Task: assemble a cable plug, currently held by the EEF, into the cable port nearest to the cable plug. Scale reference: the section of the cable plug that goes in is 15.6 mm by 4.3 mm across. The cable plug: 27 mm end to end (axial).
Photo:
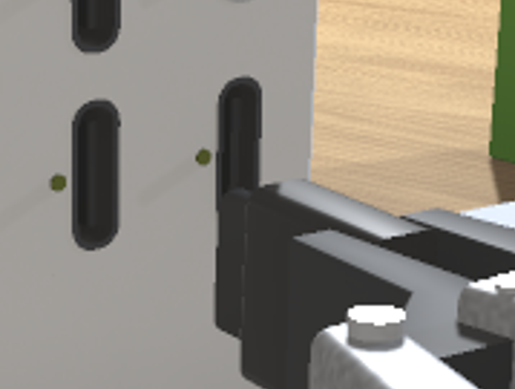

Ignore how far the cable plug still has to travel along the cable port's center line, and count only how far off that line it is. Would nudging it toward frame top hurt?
No
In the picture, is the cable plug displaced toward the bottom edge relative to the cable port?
Yes
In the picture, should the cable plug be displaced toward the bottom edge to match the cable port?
No
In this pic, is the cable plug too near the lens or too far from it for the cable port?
Too far
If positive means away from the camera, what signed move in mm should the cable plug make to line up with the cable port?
-1 mm
